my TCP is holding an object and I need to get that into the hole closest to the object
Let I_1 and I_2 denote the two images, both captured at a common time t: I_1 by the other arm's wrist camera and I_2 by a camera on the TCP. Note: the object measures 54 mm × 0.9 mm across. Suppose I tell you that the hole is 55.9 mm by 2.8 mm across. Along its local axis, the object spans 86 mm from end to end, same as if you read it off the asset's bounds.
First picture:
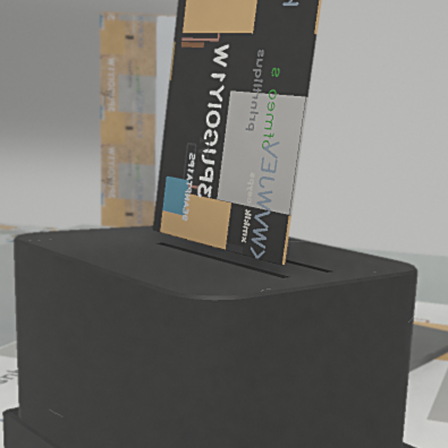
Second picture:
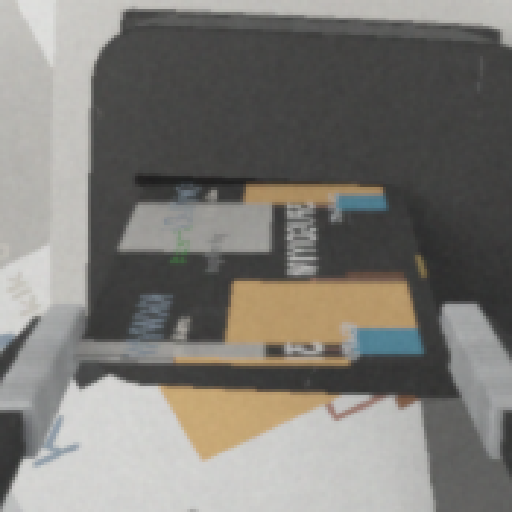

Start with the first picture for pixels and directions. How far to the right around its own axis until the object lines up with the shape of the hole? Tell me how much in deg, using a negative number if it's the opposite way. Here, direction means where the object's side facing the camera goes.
-2.7

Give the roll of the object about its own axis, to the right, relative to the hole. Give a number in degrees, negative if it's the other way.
2.7

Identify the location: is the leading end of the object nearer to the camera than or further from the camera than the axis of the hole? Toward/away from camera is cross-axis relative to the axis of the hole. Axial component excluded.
further

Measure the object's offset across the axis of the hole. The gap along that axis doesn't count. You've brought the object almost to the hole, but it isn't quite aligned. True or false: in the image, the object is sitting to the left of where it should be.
True

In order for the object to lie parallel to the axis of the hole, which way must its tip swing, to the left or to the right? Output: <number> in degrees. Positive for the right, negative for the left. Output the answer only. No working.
5.4

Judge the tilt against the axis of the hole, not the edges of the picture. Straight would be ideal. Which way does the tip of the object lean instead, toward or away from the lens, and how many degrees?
Toward the lens, 2.8°
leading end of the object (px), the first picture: (213, 246)
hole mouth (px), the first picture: (217, 258)
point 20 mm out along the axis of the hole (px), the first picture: (219, 184)
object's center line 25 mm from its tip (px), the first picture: (224, 153)
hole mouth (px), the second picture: (263, 185)
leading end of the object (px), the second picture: (272, 187)
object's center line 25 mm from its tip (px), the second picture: (269, 225)
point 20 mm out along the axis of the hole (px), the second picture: (263, 204)
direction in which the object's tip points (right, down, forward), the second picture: [0.02, -0.29, 0.96]
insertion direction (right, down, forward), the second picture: [0.00, -0.19, 0.98]
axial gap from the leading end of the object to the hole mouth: 3.1 mm
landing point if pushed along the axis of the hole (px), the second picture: (271, 185)
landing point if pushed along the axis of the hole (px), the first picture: (212, 257)

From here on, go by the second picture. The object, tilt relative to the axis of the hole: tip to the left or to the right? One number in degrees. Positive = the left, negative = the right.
-1.3

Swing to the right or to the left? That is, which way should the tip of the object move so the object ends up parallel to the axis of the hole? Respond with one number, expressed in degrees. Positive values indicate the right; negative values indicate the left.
-1.3
